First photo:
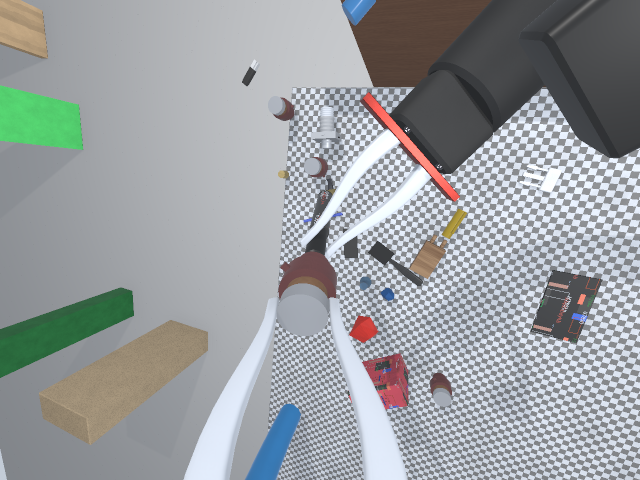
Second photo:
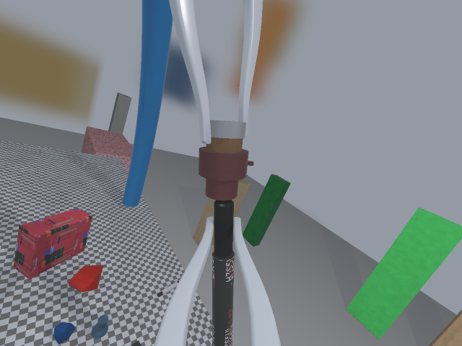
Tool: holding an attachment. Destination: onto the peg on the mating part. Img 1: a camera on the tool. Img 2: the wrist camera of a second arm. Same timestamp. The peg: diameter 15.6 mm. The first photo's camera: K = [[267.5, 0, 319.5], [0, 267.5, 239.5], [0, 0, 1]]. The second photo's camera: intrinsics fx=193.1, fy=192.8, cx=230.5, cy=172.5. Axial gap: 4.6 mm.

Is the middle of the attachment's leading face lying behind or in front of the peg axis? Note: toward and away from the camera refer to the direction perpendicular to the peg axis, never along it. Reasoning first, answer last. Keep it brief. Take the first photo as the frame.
The first photo: leading end at (313, 266), peg at (313, 259)
The second photo: leading end at (221, 194), peg at (223, 200)
Let g be the gap along the axis, d the offset away from the first photo's camera, and s the offset to the right in the first photo
s ≈ 0.5 mm
In the first photo it looks 5.0 mm out along the axis: 0.53 g + 0.85 d = 5.0
In the second photo it looks 5.1 mm out along the axis: 0.93 g + 0.32 d - 0.2 s = 5.1
Solving: g = 4.5 mm, d = 3.1 mm
Answer: Behind

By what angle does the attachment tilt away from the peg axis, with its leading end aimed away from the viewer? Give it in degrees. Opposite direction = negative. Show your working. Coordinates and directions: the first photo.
If it were straight, the attachment would be seen about 34° from end-on
It's seen about 30° from end-on
Its back end leans 34 - 30 = 4° toward the viewer, so its leading end points away from the viewer
Answer: 4

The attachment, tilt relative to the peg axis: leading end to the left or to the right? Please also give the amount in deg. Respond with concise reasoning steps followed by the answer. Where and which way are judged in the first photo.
Leading end at (313, 266)
50 mm back along its center line: (303, 310)
If it were straight, that would be at (304, 314)
The difference has a component of 1.8 px to the left
At about 1.75 px/mm, that's 1.8 / 1.75 = 1.0 mm
Its back end leans asin(1.0 / 50) = 1° that way, so its leading end points to the right
Answer: 1° right
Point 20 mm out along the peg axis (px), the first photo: (310, 275)
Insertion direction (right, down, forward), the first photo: [0.08, -0.46, 0.89]
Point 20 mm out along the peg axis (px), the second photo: (224, 175)
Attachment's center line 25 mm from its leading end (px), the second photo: (223, 162)
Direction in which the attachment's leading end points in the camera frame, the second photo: [-0.07, 0.96, 0.27]
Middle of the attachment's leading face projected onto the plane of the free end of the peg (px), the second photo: (221, 199)
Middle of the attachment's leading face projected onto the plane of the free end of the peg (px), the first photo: (313, 263)

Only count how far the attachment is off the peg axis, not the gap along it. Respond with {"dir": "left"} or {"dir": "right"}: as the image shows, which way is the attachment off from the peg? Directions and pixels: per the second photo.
{"dir": "left"}

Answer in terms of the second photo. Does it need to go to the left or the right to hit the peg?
right
